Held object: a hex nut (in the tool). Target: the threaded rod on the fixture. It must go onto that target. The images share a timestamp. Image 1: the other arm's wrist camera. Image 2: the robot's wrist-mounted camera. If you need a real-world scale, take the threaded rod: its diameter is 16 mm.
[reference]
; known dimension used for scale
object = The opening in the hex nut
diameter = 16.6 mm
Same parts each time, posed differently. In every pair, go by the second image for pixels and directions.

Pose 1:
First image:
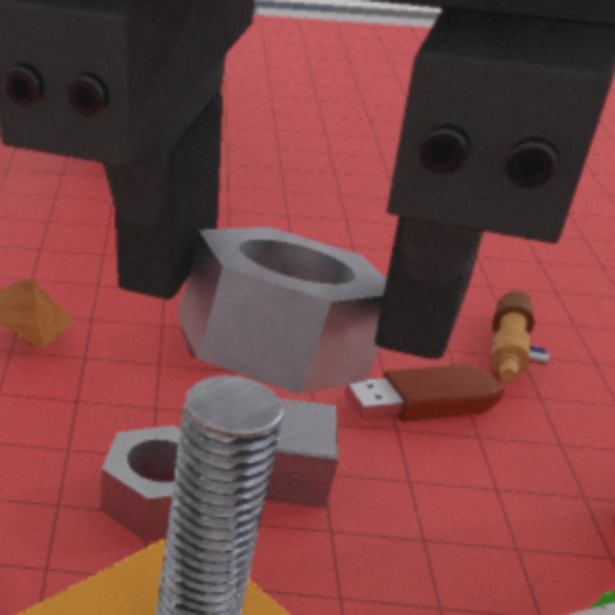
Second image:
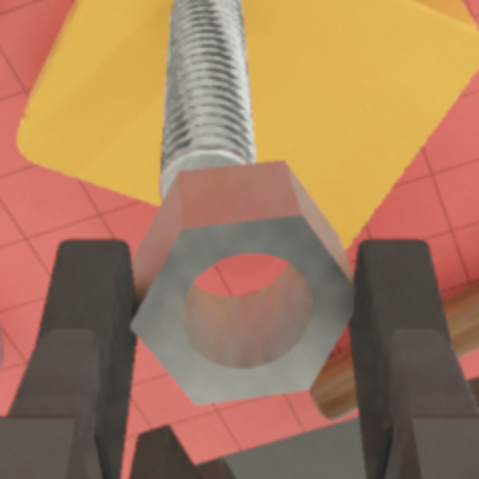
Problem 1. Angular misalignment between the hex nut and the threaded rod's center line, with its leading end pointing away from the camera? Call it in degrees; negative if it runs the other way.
11

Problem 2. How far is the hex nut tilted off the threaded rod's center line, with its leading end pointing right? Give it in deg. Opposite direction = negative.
-4

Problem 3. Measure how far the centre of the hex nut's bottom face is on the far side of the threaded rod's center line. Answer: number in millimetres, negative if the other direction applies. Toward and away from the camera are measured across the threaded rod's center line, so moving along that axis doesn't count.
0.2
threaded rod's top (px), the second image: [208, 190]

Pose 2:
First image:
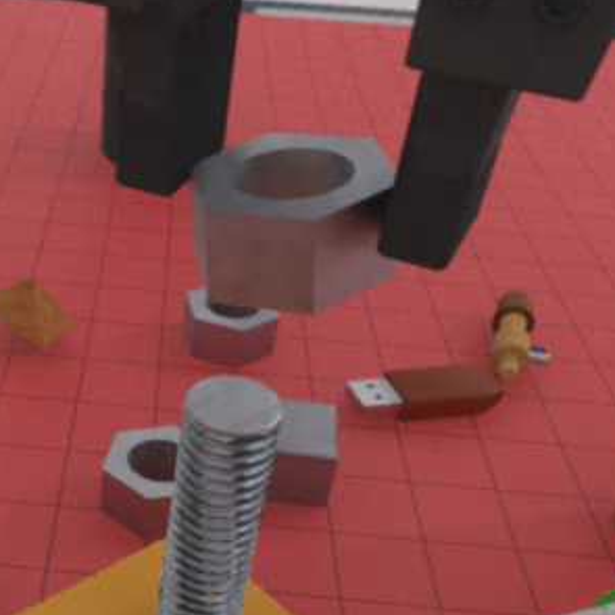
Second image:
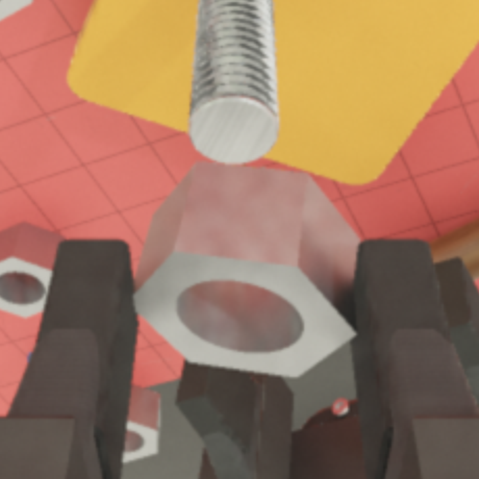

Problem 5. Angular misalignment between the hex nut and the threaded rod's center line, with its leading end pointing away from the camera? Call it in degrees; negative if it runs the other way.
-5

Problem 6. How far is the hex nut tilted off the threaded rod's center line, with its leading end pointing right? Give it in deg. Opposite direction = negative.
9

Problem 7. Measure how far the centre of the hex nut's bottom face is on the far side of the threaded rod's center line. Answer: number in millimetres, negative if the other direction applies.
-4.7
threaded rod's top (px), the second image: [233, 132]

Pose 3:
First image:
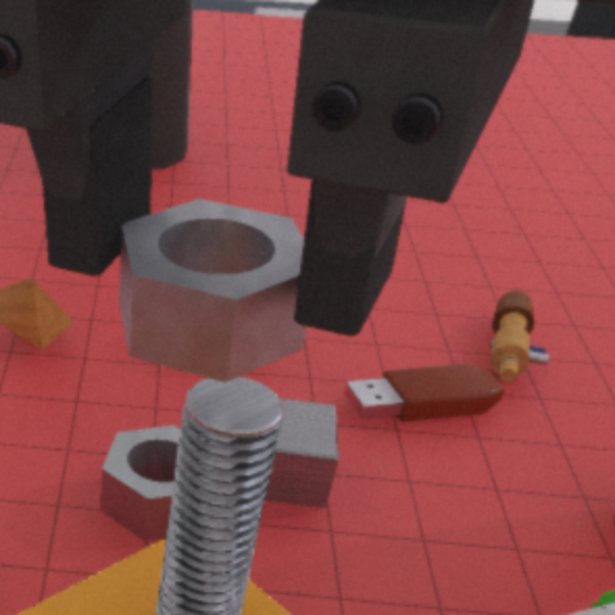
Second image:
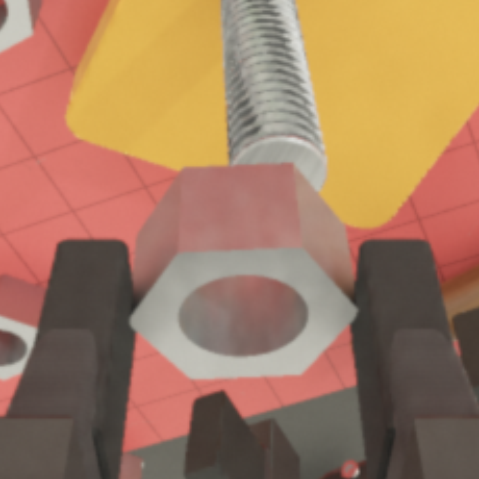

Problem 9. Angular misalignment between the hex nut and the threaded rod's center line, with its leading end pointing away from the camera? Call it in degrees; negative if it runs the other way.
-2

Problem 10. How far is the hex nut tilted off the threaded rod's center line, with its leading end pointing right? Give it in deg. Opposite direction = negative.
1

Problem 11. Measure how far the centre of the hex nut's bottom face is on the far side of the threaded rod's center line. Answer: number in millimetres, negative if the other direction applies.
-1.7
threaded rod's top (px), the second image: [278, 176]

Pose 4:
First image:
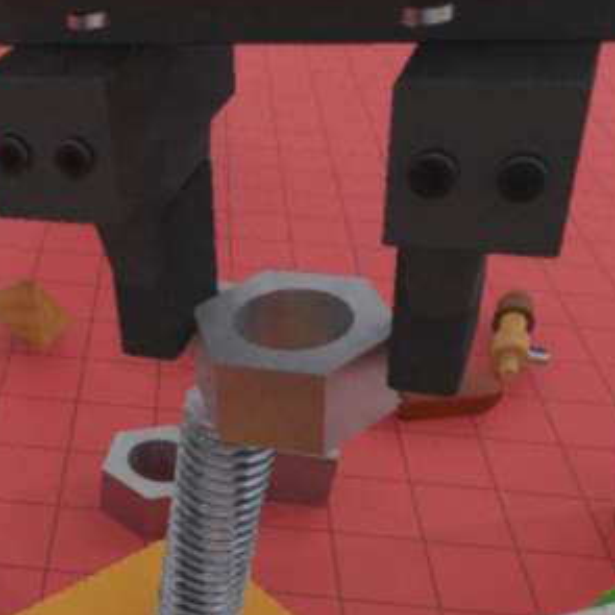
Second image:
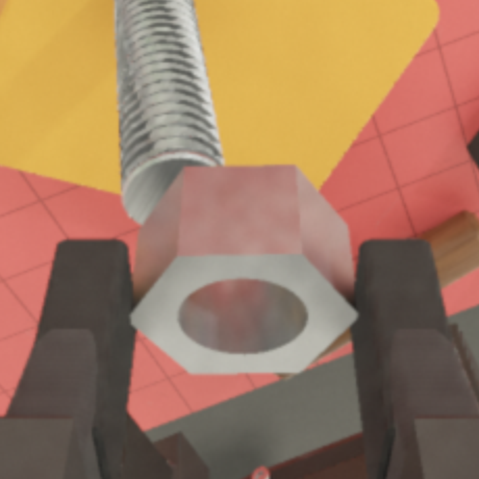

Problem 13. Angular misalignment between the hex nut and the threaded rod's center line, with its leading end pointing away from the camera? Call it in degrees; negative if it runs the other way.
-3

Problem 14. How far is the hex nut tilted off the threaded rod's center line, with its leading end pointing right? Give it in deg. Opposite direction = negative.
10

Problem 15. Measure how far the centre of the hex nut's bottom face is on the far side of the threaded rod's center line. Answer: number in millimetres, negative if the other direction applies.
3.0
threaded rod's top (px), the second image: [175, 195]
